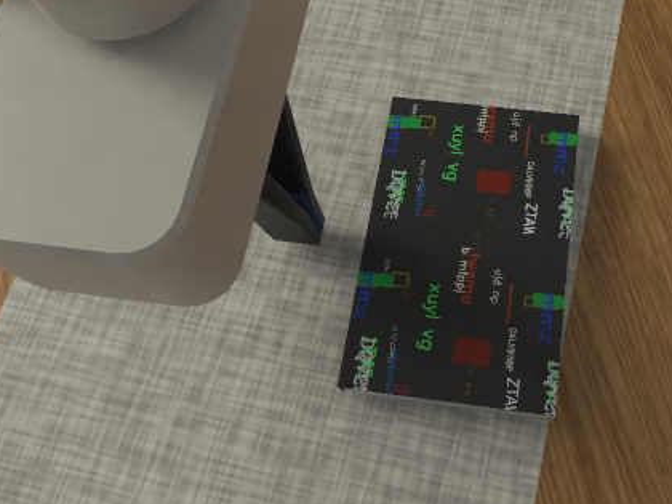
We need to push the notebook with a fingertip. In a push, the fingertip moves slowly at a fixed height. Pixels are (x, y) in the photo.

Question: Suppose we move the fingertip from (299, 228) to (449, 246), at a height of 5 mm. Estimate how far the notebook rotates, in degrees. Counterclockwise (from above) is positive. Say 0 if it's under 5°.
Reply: 0
